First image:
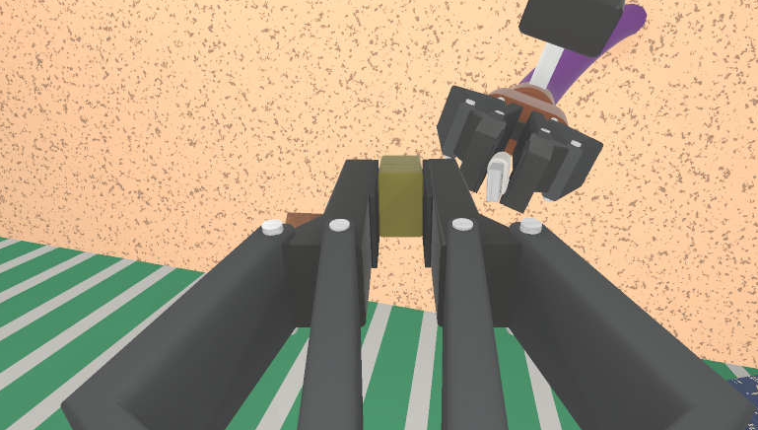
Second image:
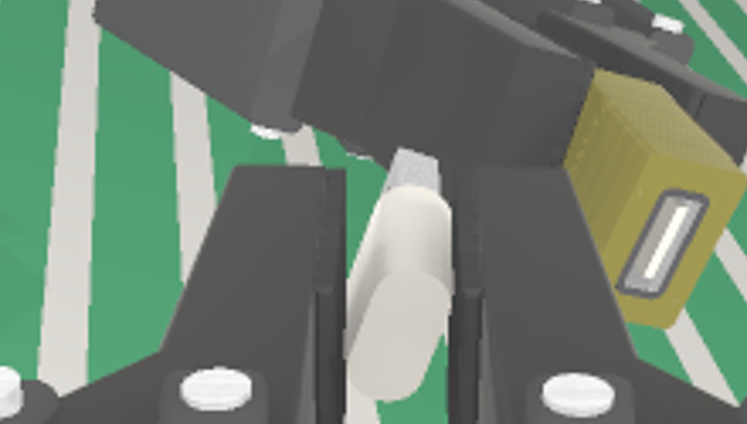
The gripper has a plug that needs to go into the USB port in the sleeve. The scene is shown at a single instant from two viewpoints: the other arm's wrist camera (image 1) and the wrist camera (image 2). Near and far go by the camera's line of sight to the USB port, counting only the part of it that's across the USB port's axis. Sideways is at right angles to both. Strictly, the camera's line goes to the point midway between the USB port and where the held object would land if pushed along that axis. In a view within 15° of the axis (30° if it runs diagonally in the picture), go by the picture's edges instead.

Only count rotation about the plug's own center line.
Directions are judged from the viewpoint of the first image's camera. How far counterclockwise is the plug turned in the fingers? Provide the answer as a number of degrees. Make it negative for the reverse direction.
18
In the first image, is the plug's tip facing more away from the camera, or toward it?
Toward
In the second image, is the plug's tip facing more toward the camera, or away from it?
Away
